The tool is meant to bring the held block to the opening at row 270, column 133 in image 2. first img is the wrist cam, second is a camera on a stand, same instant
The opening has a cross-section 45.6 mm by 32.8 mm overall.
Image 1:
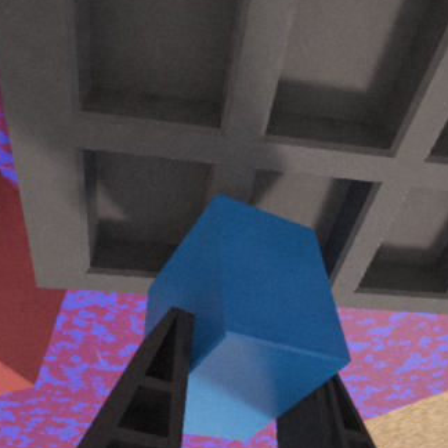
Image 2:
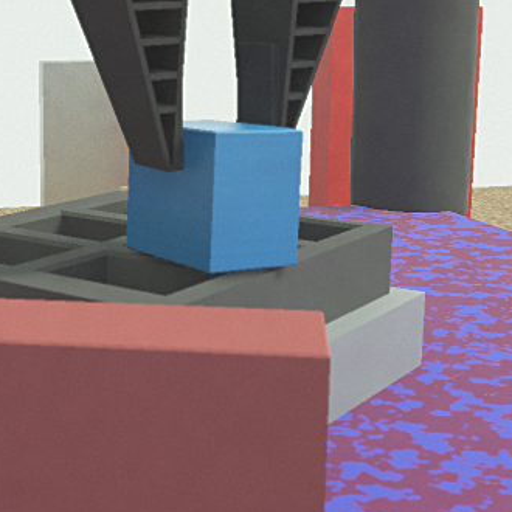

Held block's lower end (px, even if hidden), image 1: (227, 258)
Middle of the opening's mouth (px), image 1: (146, 223)
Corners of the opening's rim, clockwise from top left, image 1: (81, 151), (215, 167), (196, 278), (89, 270)
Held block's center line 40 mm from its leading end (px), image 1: (237, 395)
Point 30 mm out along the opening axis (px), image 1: (128, 319)
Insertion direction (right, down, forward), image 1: [-0.05, -0.62, 0.78]
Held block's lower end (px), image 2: (208, 256)
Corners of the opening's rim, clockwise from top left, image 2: (38, 269), (106, 250), (228, 271), (164, 294)
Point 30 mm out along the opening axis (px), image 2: (133, 170)
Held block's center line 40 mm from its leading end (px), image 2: (213, 126)
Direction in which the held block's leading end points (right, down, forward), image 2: [-0.03, 0.99, 0.15]
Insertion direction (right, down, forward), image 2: [0.00, 0.98, 0.19]
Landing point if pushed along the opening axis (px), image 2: (208, 260)
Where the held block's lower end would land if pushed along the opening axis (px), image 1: (227, 255)

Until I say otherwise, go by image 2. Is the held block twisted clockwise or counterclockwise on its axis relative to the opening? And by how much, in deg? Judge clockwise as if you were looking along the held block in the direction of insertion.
Clockwise, 21°

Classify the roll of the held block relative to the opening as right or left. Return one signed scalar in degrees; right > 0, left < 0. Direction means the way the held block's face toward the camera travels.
-21

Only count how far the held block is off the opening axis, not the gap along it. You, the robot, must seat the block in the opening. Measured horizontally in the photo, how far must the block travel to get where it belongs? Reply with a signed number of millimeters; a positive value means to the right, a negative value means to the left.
-23 mm

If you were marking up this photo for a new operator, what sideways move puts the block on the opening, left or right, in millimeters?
Left, 23 mm

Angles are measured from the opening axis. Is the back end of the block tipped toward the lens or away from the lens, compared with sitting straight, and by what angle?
Away from the lens, 2°

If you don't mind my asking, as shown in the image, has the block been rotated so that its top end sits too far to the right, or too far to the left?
Its top end sits 2° too far to the right.

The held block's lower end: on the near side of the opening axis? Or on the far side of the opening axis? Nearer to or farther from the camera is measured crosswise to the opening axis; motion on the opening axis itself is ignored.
Far side

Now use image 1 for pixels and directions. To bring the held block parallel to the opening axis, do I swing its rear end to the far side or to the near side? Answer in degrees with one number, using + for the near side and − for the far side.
0
